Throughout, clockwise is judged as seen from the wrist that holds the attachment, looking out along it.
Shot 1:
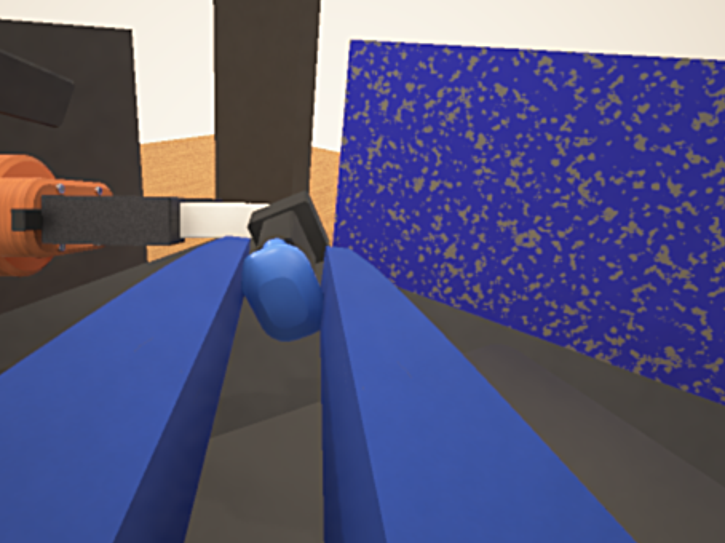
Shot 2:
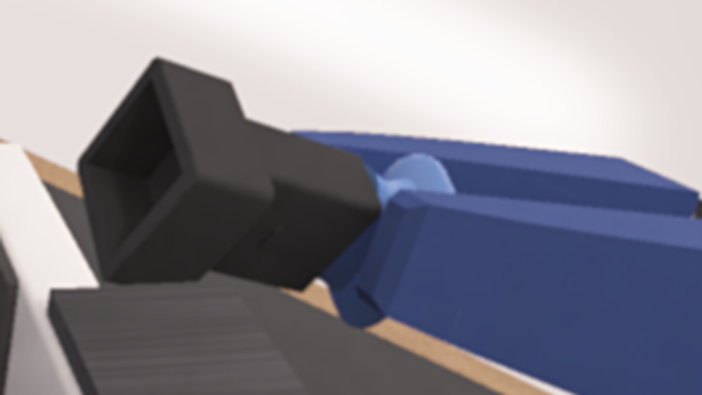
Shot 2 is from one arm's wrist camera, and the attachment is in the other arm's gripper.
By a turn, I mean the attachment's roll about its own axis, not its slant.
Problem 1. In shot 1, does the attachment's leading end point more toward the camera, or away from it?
away
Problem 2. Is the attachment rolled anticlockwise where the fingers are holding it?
yes
